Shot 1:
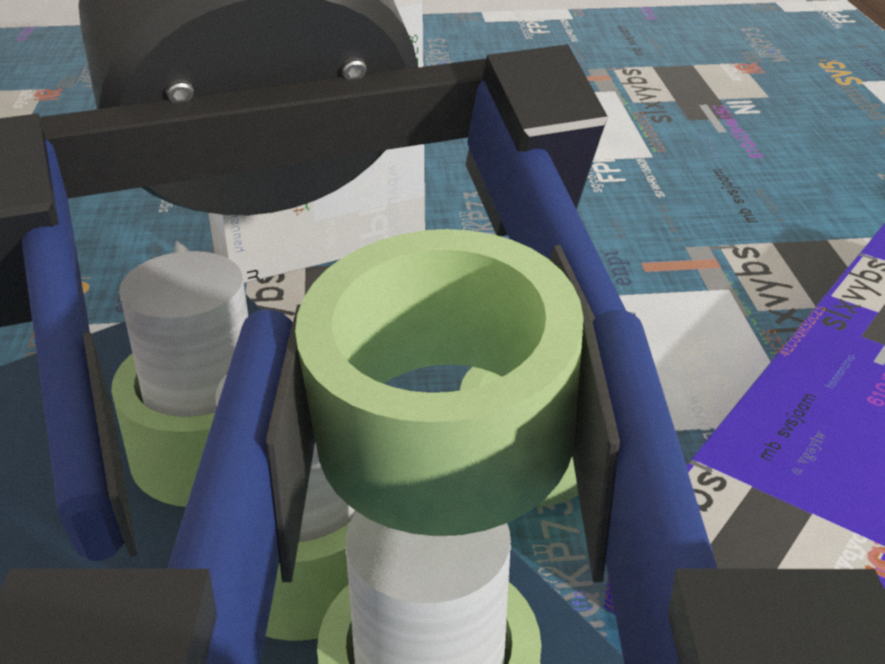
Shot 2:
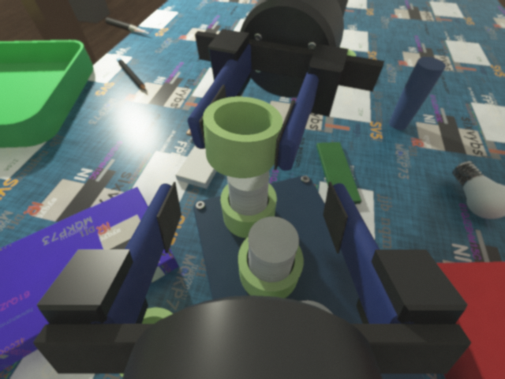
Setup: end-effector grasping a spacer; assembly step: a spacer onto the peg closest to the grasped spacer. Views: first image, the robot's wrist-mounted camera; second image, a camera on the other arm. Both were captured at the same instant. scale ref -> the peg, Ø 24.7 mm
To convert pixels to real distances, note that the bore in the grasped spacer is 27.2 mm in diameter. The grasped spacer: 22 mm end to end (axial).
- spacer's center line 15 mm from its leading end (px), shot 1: [441, 355]
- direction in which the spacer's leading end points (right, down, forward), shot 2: [-0.08, 0.67, 0.74]
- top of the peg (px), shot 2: [248, 173]

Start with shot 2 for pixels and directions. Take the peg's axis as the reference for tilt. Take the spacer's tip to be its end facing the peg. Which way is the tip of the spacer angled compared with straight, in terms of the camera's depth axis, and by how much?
Toward the camera, 5°
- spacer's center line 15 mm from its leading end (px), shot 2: [242, 129]
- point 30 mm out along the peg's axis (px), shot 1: [426, 380]
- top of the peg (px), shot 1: [428, 537]

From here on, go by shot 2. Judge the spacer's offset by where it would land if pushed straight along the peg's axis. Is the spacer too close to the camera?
Yes.

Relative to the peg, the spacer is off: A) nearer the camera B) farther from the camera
A
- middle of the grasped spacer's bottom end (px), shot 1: [445, 431]
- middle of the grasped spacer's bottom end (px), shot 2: [241, 153]

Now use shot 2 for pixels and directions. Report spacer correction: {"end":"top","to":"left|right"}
{"end":"top","to":"left"}

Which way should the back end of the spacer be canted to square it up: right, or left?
It should be canted left.
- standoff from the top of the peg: 18 mm
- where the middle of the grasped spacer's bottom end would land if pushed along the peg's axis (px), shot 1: [445, 523]
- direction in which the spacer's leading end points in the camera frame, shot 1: [0.04, 0.74, 0.68]
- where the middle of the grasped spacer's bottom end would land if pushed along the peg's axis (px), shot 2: [242, 176]
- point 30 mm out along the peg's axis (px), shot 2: [247, 134]

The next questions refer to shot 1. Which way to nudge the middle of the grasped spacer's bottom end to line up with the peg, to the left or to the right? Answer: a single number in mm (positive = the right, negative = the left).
-3
